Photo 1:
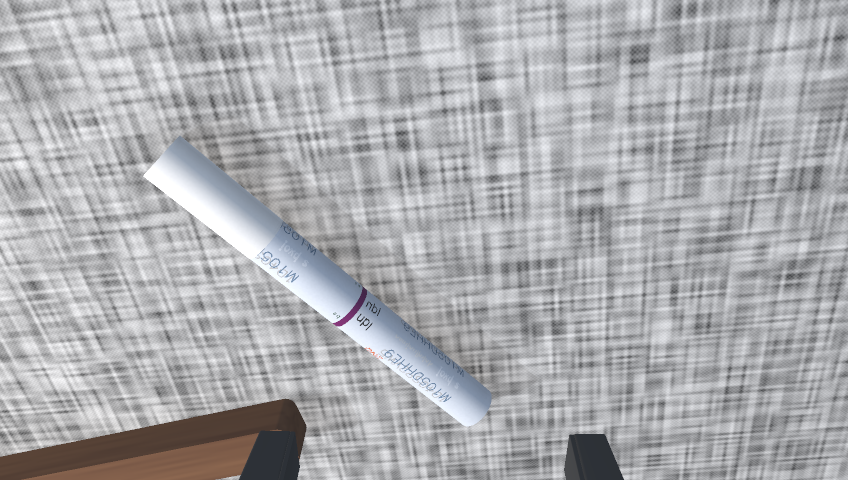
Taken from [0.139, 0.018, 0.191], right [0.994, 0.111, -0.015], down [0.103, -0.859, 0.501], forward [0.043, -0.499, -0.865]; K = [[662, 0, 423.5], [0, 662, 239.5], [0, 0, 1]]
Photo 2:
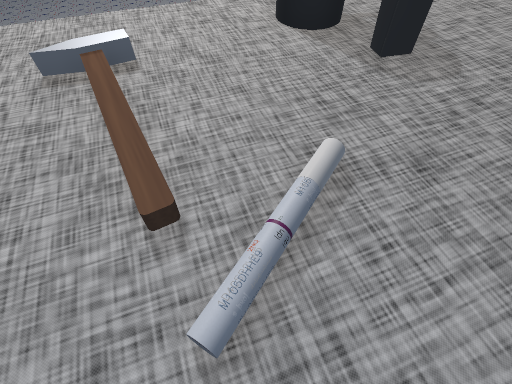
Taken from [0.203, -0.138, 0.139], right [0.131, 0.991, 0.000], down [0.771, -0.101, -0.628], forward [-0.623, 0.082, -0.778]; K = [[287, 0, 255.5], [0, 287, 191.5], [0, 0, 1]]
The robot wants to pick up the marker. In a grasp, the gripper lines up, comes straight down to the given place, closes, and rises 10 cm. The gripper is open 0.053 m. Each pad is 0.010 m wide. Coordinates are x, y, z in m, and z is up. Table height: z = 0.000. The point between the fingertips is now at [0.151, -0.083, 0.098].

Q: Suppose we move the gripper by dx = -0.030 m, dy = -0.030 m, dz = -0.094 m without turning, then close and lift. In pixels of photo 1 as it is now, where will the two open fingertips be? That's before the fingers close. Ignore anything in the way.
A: [257, 290] and [412, 291]

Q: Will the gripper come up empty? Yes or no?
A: No

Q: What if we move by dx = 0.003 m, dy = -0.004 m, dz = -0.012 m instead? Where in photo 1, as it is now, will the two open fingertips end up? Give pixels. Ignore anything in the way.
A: [322, 422] and [568, 424]

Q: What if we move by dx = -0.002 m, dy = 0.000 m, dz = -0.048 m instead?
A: [322, 306] and [526, 307]
